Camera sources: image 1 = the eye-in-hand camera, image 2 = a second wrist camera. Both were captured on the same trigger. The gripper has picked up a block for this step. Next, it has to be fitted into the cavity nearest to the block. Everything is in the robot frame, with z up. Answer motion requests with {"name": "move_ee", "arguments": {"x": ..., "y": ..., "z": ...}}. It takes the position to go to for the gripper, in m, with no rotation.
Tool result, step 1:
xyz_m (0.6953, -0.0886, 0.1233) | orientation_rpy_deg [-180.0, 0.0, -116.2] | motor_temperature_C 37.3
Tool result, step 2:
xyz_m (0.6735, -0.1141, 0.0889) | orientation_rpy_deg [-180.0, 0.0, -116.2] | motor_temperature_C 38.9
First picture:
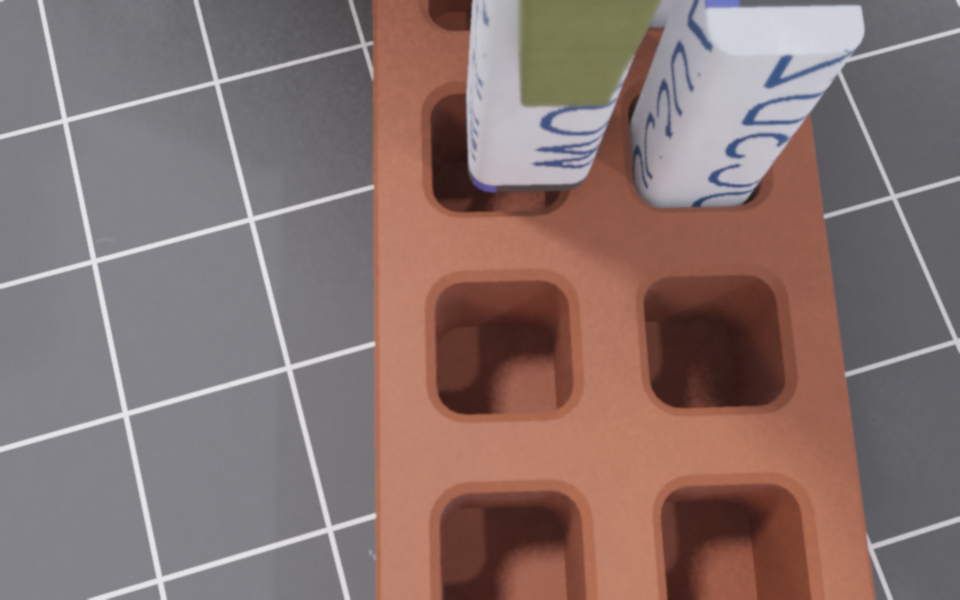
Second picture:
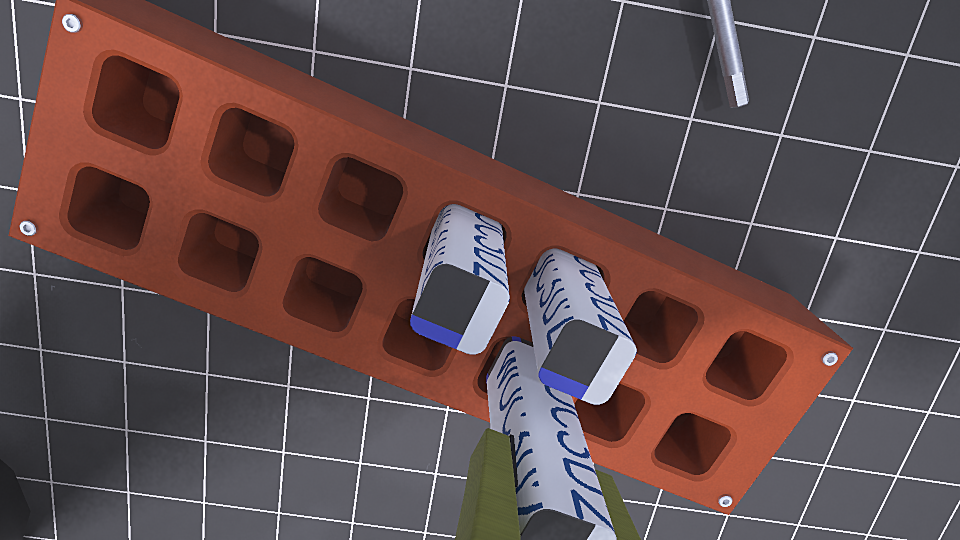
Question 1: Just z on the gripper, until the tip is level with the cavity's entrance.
{"name": "move_ee", "arguments": {"x": 0.6735, "y": -0.1141, "z": 0.0857}}
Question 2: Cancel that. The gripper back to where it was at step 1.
{"name": "move_ee", "arguments": {"x": 0.6953, "y": -0.0886, "z": 0.1233}}
